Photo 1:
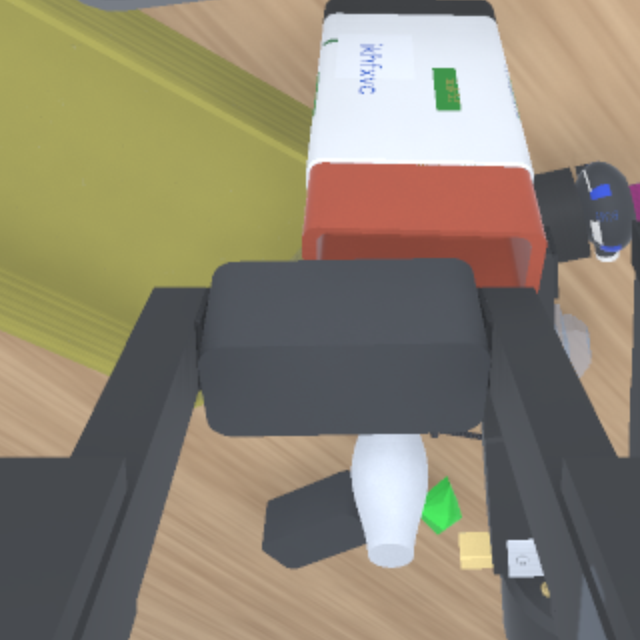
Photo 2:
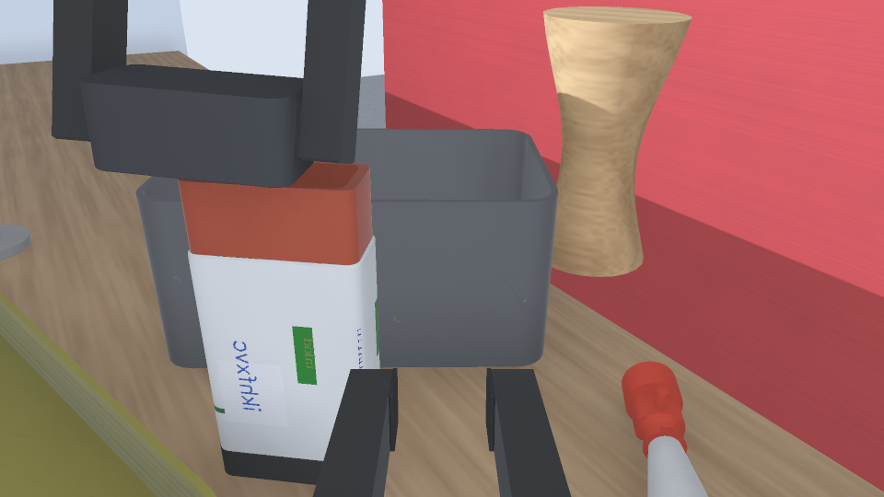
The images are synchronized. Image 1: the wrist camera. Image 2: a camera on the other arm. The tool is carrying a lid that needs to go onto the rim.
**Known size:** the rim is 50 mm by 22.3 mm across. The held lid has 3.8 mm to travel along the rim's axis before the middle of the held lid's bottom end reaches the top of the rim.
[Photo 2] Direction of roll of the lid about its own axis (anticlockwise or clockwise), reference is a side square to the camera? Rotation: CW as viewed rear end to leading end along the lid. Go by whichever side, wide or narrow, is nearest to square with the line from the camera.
Clockwise
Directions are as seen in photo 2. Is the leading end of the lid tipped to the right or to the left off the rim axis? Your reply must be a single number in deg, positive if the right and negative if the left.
-3
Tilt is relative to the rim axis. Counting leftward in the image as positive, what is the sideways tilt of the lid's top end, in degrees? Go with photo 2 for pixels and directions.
-3°
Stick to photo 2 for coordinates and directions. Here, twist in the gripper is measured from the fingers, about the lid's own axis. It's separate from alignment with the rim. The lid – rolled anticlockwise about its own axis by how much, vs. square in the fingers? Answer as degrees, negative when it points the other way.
1
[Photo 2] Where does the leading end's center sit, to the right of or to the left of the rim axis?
Left
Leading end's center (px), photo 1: (343, 304)
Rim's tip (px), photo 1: (421, 270)
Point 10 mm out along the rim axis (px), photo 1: (423, 305)
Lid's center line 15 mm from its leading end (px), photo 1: (344, 360)
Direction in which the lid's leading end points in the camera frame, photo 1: [-0.01, -0.56, 0.83]
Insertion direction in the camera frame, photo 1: [0.03, -0.57, 0.82]
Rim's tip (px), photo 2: (276, 172)
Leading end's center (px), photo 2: (208, 164)
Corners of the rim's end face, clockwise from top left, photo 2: (172, 180), (209, 155), (372, 164), (353, 191)
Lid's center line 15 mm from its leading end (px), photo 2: (203, 109)
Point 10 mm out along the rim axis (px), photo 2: (272, 137)
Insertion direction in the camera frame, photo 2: [-0.01, 0.90, 0.44]
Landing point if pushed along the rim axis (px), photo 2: (210, 177)
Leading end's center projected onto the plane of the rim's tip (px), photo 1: (344, 291)
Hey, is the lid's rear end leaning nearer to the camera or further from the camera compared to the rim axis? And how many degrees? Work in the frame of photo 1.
Nearer, 1 deg
